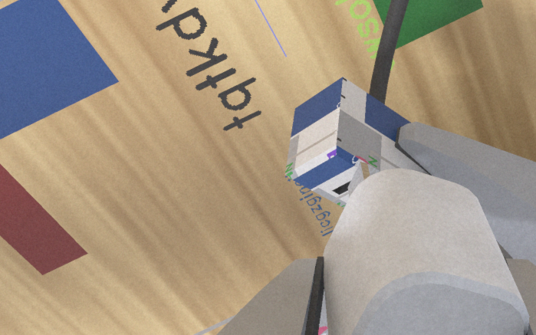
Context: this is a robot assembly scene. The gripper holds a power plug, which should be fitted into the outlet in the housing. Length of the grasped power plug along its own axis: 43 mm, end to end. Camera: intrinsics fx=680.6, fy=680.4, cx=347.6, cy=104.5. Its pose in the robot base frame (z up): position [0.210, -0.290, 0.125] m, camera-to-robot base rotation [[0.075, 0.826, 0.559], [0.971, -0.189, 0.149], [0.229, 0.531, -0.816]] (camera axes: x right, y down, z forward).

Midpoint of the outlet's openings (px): (369, 199)
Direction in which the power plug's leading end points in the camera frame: [-0.09, -0.46, 0.88]
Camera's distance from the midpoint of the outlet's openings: 14.2 cm
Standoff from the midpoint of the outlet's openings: 1 mm
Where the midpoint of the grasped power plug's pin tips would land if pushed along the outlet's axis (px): (387, 177)
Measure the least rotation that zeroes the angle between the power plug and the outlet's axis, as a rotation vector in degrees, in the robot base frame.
[11, 22, 4]
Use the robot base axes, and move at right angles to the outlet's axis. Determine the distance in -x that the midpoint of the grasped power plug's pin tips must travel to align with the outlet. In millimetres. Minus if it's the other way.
-8
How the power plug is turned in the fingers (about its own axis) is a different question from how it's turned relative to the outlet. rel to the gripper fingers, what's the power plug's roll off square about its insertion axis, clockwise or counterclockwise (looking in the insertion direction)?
clockwise
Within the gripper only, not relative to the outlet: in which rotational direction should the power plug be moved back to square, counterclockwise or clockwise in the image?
Counterclockwise
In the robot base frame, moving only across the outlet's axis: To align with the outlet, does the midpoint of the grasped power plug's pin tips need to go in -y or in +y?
-y
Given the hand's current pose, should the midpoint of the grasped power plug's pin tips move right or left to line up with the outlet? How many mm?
Left, 3 mm
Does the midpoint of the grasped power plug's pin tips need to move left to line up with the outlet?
Yes
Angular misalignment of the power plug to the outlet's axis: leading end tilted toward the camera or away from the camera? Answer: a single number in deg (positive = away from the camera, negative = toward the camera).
+23
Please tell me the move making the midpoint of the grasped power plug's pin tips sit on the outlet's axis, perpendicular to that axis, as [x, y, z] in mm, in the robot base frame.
[7.8, -3.2, -3.5]
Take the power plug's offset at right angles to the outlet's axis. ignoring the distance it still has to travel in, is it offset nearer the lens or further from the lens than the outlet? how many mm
nearer the lens, 8 mm
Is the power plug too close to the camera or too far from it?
Too close
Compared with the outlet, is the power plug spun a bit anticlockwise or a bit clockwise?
anticlockwise
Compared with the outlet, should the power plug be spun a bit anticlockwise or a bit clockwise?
clockwise
